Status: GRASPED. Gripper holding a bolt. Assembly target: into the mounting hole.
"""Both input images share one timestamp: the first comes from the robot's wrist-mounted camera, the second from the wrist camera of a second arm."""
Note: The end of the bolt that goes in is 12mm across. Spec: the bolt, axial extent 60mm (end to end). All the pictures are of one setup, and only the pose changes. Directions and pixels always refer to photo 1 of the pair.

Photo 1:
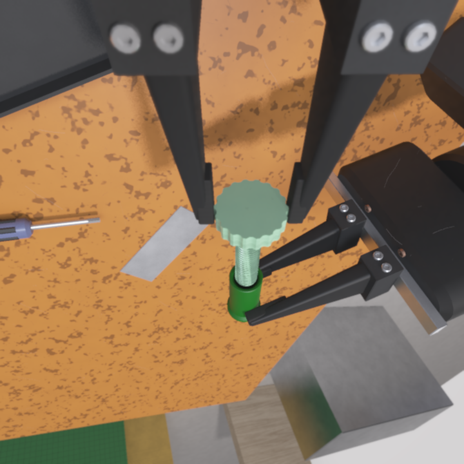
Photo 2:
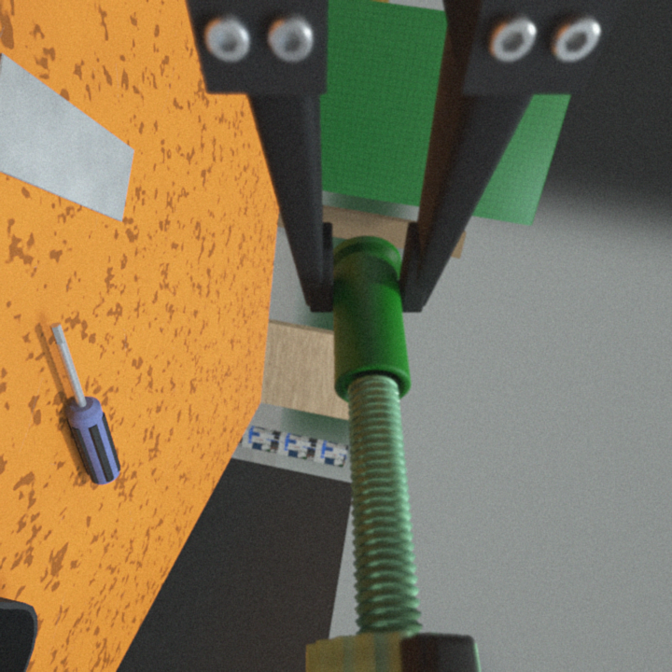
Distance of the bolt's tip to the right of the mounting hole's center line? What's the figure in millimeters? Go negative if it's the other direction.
0.0
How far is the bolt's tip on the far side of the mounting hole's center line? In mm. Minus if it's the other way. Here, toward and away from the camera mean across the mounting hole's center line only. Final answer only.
0.0
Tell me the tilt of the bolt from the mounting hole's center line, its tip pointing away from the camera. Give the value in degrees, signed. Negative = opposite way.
0.0
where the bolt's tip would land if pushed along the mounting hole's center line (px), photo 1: [246, 276]

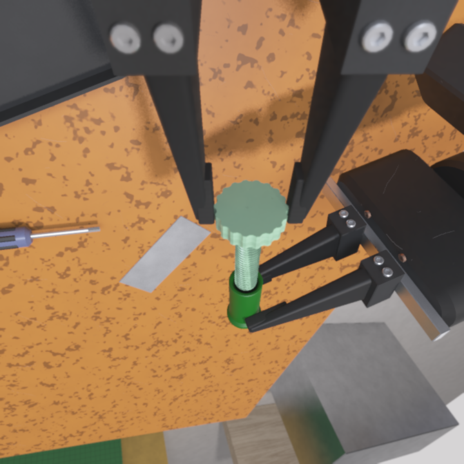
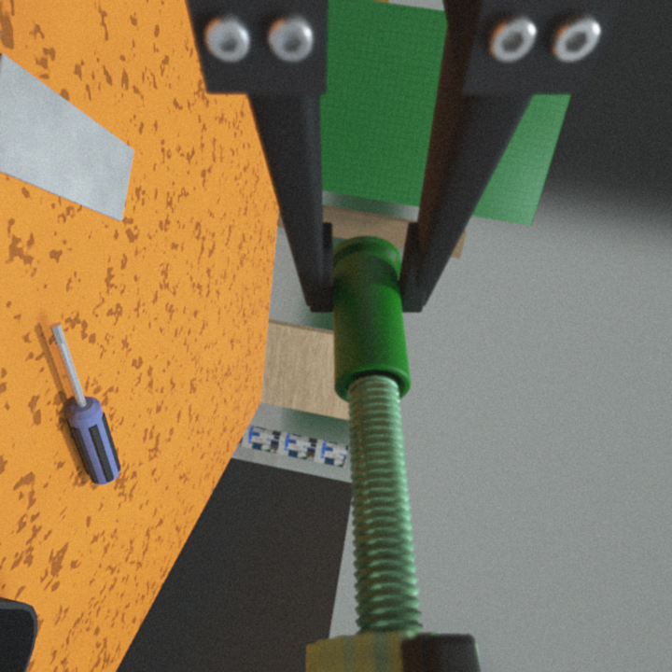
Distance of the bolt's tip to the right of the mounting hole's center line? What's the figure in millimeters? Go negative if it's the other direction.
-0.1
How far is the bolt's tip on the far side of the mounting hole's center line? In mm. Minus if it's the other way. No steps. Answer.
-0.1
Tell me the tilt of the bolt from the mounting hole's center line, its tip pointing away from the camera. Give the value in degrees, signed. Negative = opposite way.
-0.2
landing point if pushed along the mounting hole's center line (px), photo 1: [245, 280]

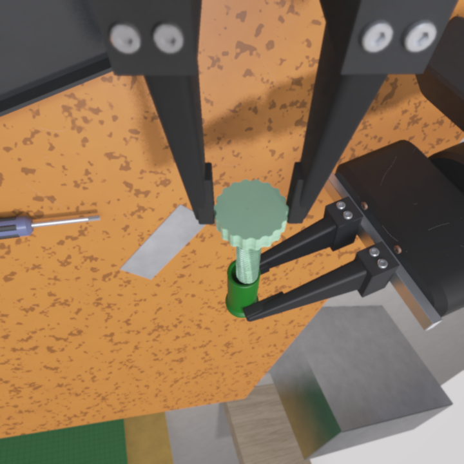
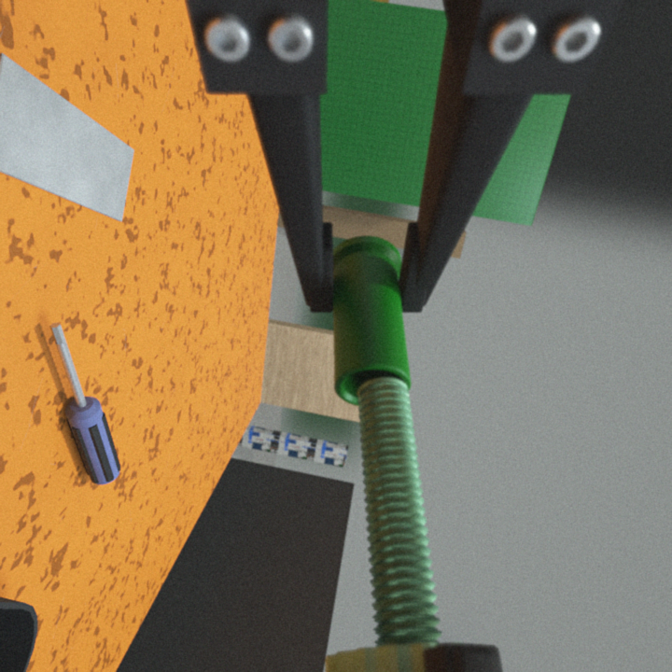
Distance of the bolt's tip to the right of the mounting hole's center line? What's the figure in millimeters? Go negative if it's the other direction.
+1.9
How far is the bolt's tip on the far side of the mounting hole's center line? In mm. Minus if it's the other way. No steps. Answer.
-1.5
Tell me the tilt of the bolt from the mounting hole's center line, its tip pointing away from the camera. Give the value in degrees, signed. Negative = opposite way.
+1.6
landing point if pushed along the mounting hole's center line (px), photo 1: [247, 274]
